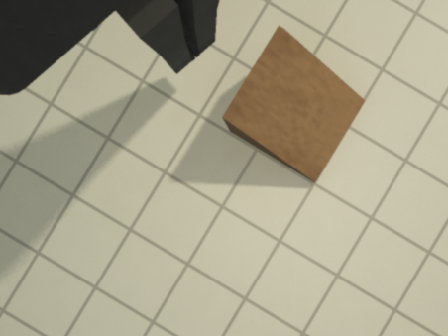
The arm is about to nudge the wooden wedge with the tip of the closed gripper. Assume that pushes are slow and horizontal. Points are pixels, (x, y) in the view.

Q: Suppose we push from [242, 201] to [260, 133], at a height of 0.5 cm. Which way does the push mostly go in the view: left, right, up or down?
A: up

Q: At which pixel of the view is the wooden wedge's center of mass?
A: [286, 104]

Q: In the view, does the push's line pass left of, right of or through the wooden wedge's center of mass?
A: Left of it

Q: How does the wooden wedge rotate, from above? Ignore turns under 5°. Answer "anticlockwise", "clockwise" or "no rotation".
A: clockwise
